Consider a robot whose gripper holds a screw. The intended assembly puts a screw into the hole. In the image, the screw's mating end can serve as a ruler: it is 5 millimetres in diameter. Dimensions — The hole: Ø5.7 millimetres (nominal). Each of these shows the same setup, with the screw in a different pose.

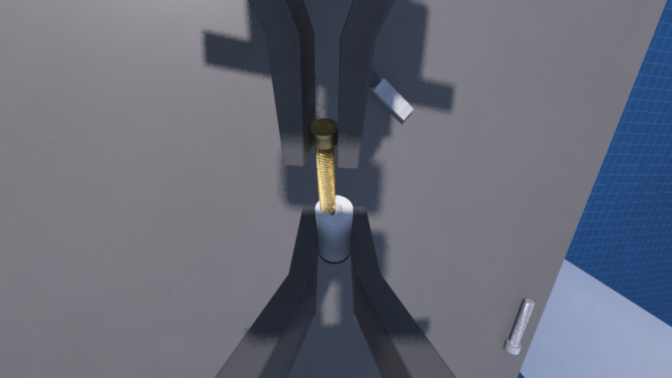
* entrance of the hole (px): (334, 208)
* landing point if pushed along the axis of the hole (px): (327, 208)
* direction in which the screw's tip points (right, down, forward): [0.00, 0.63, 0.77]
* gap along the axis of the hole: 0.4 mm

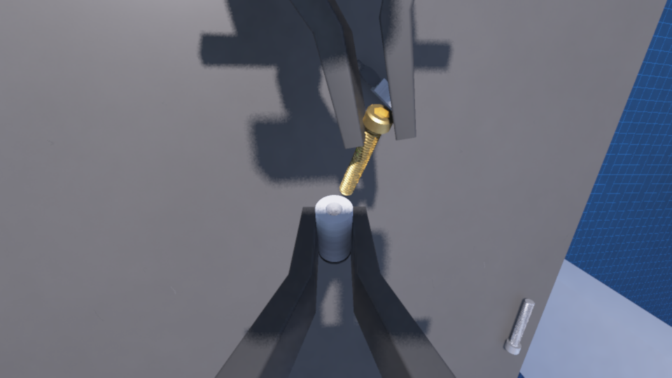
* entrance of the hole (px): (334, 208)
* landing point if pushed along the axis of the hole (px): (346, 192)
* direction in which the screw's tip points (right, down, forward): [-0.25, 0.60, 0.76]
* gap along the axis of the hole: 1.2 mm

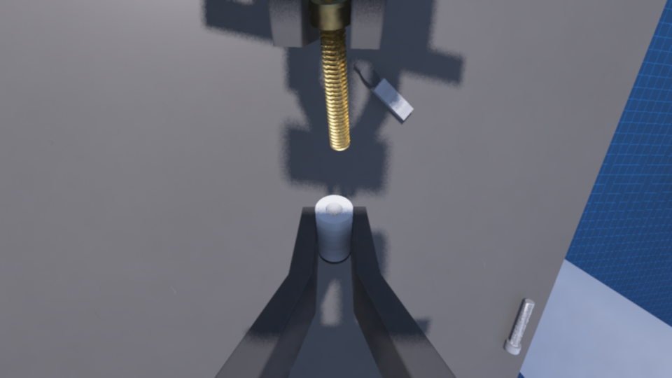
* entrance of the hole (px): (334, 208)
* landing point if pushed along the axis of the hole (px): (339, 218)
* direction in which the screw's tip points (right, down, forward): [0.06, 0.64, 0.77]
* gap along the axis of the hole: 28.6 mm

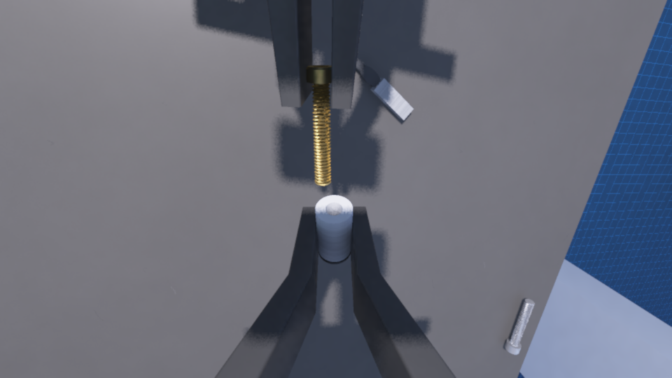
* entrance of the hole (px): (334, 208)
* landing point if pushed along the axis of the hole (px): (323, 204)
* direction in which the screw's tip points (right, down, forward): [0.00, 0.89, 0.45]
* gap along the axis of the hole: 9.9 mm

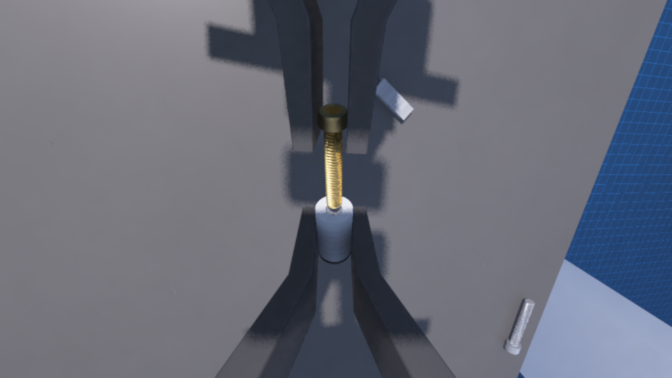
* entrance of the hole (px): (334, 208)
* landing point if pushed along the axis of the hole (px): (334, 208)
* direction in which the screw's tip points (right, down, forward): [0.00, 0.71, 0.70]
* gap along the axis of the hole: 2.6 mm

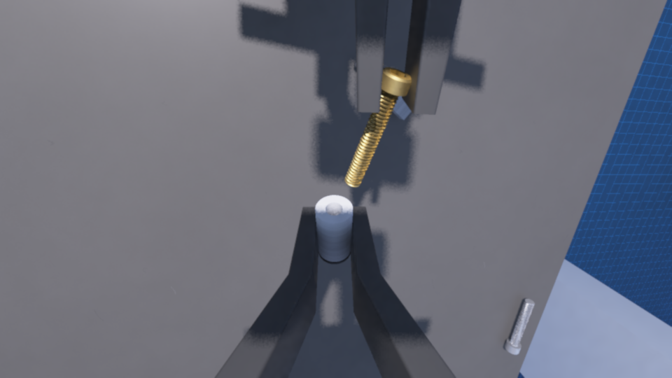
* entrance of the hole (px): (334, 208)
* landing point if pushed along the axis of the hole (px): (351, 209)
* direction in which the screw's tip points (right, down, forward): [-0.29, 0.75, 0.60]
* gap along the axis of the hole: 12.0 mm

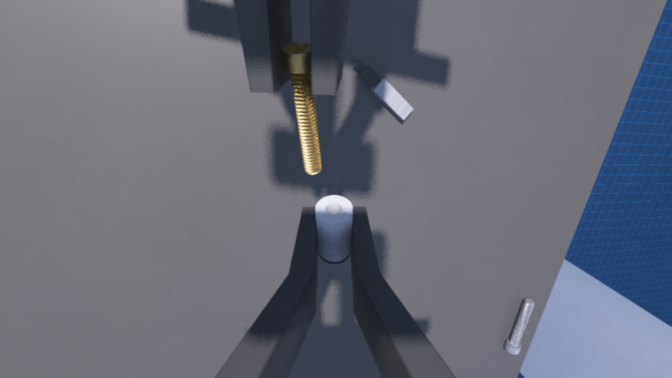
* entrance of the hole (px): (334, 208)
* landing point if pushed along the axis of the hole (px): (316, 210)
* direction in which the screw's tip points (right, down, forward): [0.04, 0.72, 0.69]
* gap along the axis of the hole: 17.5 mm

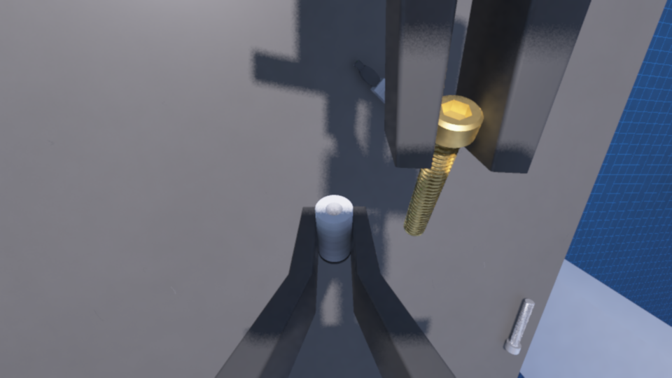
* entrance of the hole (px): (334, 208)
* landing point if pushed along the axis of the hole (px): (401, 272)
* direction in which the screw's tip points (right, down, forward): [0.02, 0.60, 0.80]
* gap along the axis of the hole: 19.4 mm
